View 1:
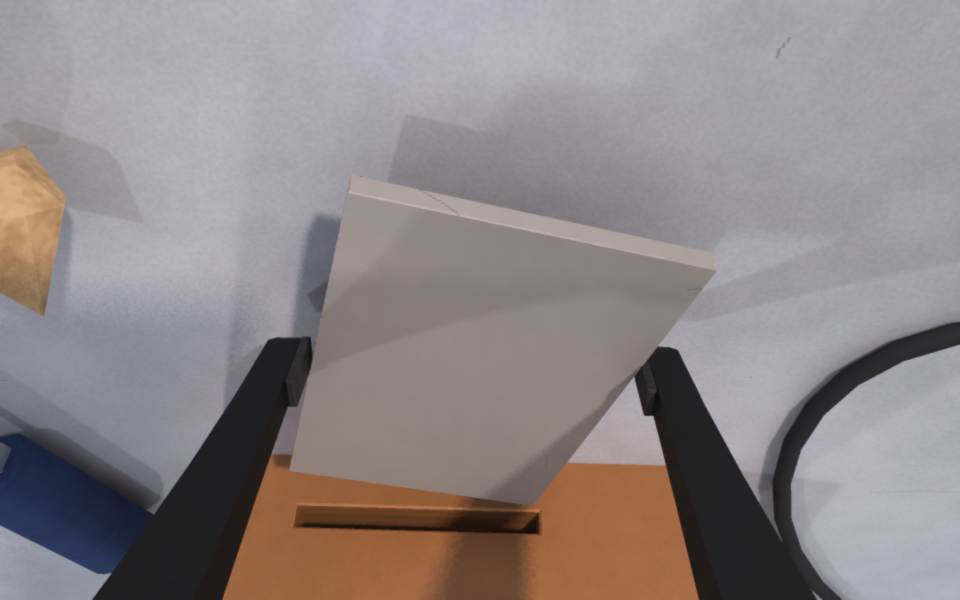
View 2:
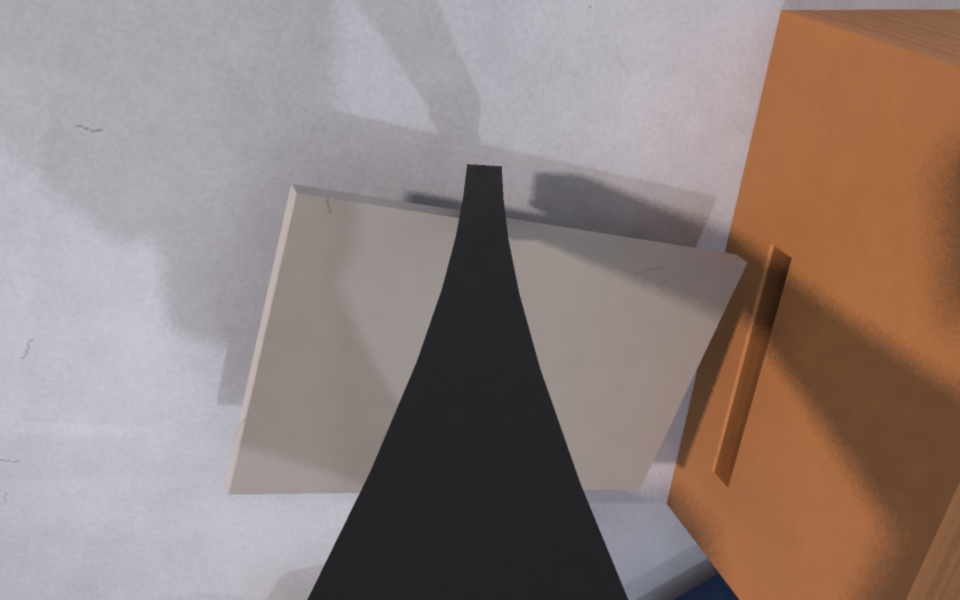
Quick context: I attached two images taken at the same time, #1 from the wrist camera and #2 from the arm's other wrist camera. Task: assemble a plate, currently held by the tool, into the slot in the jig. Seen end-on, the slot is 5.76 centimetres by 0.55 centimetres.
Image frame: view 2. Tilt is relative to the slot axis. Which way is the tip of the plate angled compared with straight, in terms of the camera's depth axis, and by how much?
Away from the camera, 10°
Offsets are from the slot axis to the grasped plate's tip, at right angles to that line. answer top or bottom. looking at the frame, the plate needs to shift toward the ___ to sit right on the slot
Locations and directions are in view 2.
bottom
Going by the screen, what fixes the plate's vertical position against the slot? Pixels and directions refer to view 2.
Bring it lower
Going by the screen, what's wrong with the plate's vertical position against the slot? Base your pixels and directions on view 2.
It's high
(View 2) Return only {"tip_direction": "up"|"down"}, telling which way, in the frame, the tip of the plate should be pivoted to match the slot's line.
{"tip_direction": "up"}
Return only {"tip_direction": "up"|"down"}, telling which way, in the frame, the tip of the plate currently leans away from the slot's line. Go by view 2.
{"tip_direction": "down"}
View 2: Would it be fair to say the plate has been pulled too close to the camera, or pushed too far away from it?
pushed
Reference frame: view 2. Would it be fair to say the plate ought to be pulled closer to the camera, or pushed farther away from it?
pulled
